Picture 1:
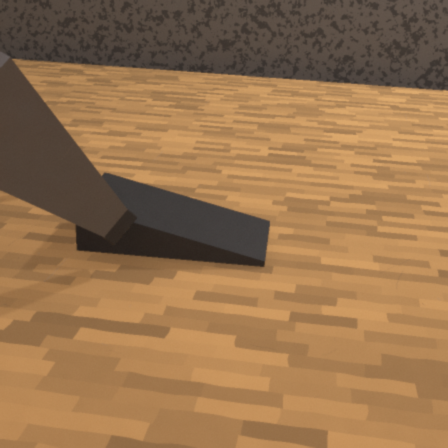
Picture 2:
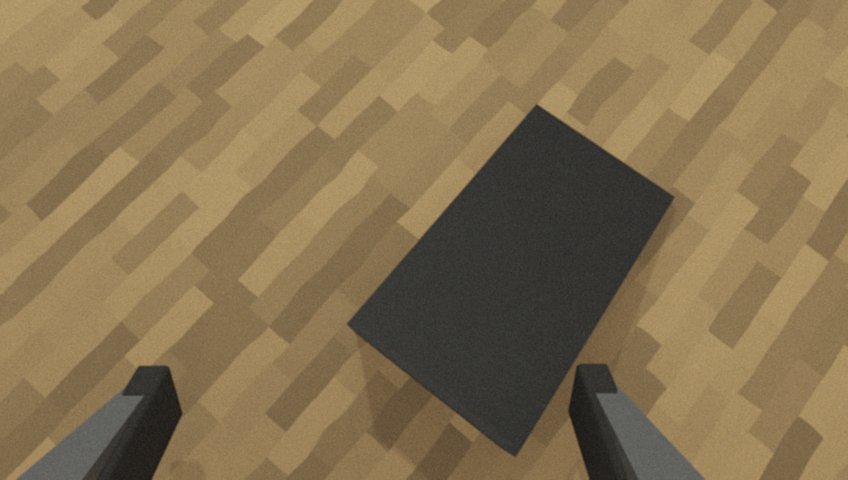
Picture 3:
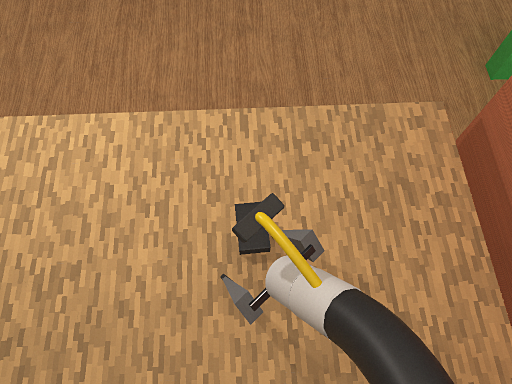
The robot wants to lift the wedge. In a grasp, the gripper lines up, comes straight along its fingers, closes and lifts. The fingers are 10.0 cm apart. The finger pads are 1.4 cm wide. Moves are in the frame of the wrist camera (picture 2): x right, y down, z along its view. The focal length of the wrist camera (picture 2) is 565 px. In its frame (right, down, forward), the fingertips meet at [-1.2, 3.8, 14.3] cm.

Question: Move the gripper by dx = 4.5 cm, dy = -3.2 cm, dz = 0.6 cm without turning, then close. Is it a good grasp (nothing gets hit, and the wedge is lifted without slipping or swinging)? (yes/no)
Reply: no

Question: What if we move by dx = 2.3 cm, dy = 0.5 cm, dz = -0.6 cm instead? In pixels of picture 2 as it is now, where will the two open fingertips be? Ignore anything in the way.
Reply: [262, 418] and [673, 415]

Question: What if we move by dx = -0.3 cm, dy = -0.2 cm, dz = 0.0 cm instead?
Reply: [167, 383] and [561, 381]
